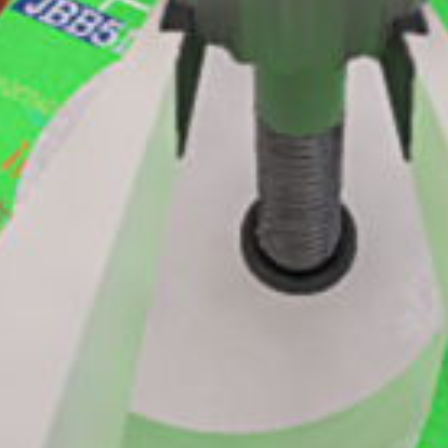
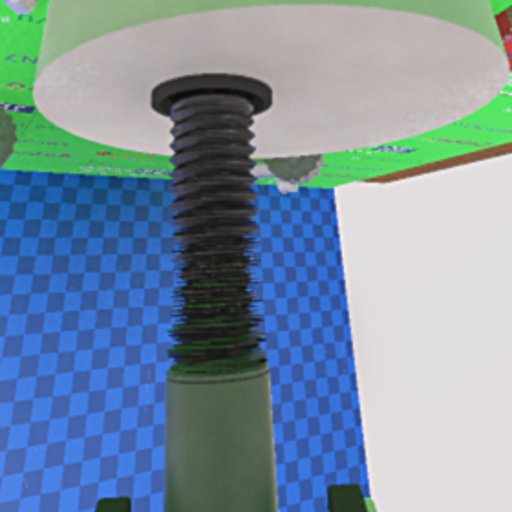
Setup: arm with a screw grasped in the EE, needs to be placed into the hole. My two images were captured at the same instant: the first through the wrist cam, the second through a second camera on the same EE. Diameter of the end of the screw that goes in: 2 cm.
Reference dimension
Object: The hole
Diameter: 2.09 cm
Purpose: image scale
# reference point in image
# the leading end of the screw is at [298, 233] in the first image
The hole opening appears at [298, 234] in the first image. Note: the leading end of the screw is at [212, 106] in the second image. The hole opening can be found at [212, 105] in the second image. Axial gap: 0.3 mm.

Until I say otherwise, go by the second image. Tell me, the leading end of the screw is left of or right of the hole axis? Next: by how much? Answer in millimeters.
0.0 mm
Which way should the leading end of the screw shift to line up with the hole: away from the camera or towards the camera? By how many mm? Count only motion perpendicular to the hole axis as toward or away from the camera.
Away, 0.1 mm
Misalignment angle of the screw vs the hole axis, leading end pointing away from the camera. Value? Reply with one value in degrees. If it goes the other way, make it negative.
0
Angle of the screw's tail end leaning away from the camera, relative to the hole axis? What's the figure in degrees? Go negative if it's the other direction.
0
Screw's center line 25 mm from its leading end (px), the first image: [299, 172]
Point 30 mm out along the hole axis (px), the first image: [301, 159]
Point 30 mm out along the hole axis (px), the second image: [212, 245]
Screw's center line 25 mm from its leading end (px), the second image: [214, 220]
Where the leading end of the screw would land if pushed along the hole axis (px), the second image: [212, 105]
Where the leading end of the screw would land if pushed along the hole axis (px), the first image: [298, 234]
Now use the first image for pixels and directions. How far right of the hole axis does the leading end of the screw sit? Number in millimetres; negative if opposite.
0.0
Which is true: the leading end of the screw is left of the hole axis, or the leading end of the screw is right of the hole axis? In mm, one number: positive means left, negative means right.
0.0
